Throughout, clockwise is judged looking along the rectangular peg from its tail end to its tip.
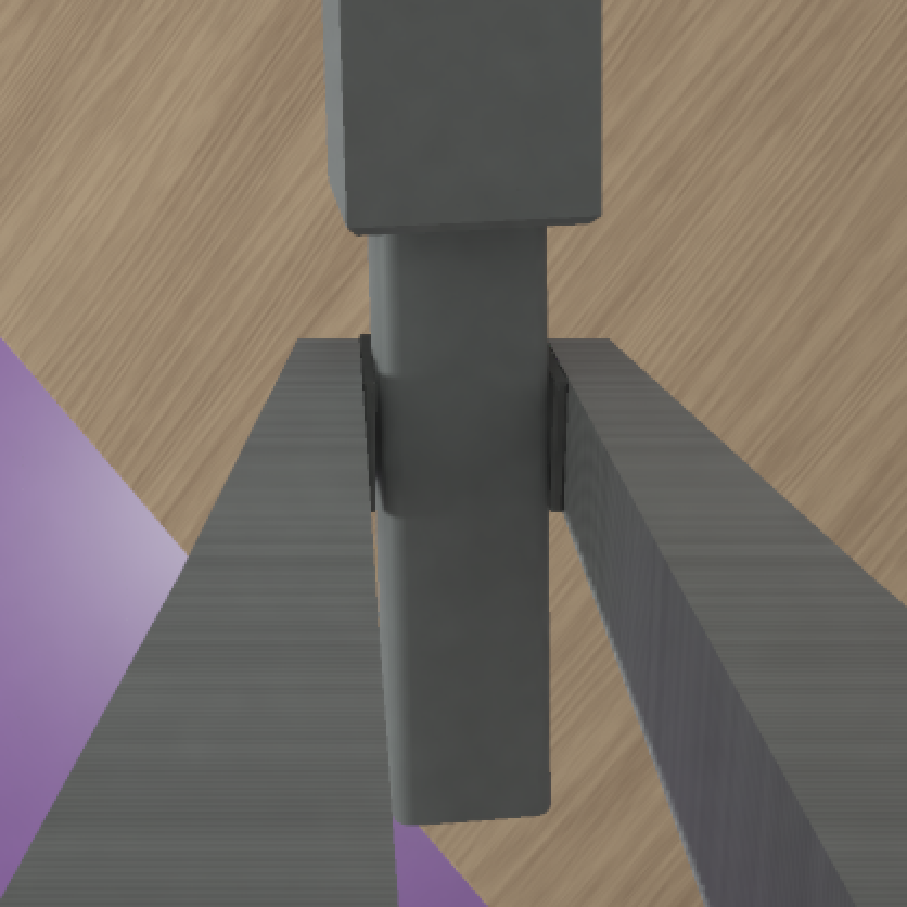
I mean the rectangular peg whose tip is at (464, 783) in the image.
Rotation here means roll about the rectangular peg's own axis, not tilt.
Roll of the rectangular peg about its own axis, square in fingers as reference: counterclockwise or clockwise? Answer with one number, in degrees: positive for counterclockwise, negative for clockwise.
4
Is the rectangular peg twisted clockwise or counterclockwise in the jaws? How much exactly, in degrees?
counterclockwise, 4°
